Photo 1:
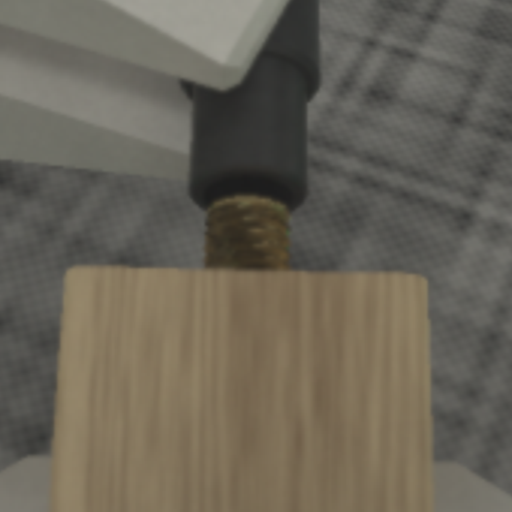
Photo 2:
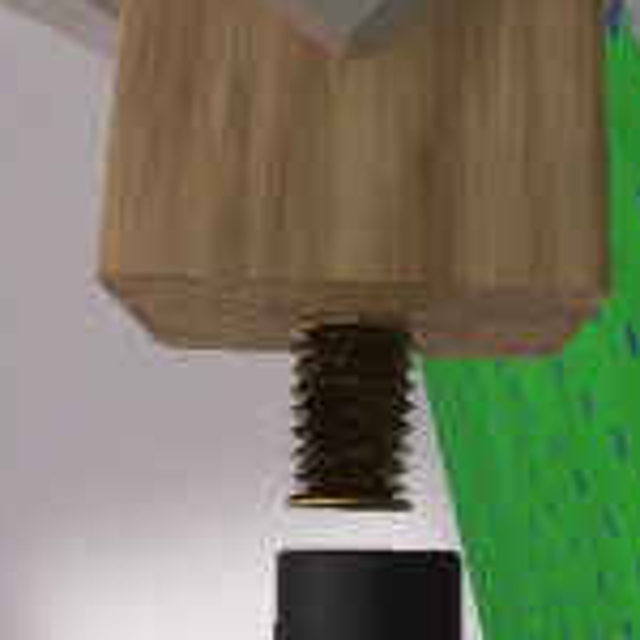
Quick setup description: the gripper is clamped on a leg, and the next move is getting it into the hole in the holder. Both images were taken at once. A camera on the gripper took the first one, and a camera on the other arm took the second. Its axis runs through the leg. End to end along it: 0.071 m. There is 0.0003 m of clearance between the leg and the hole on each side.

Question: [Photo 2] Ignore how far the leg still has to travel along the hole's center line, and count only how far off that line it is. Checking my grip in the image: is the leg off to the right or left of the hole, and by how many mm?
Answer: Left, 1 mm

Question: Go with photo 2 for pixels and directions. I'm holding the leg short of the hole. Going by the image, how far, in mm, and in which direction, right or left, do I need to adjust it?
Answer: 1 mm, right
